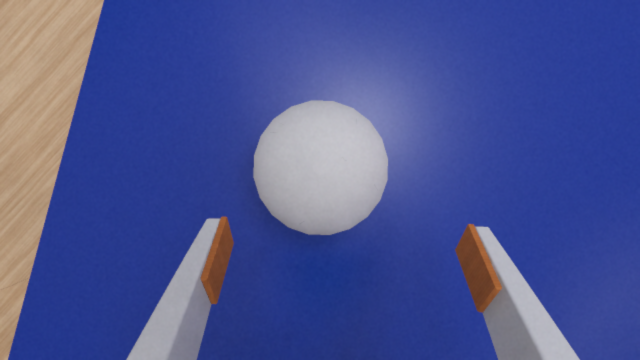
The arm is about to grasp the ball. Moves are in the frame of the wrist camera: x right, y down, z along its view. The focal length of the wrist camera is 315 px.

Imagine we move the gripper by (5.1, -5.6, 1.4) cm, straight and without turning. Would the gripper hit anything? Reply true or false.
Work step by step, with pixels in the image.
Path of the gripper's tip: (345, 233) to (468, 91)
Height above the table: 7.2 cm to 5.7 cm
After 3.2 cm, a finger hits the ball at (290, 179).
Answer: true

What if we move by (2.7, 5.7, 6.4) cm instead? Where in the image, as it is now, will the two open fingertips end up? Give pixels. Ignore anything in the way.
(310, 311) and (457, 316)

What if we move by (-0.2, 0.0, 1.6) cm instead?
(236, 223) and (438, 229)
